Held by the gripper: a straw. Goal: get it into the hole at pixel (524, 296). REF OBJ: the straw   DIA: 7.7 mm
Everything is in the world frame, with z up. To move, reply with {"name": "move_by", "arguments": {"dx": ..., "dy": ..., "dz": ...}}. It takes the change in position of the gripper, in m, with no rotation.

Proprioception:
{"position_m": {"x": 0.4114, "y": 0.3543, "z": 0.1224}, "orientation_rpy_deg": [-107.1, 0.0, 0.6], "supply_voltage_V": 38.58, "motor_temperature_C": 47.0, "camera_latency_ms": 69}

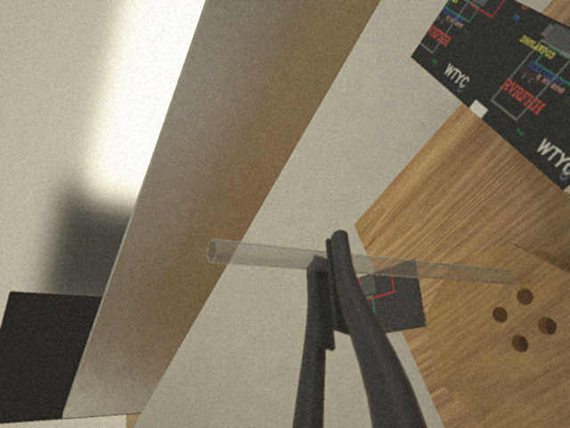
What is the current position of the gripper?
{"x": 0.4114, "y": 0.3543, "z": 0.1224}

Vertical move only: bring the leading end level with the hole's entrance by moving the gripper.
{"name": "move_by", "arguments": {"dx": 0.0000, "dy": 0.0000, "dz": -0.0081}}
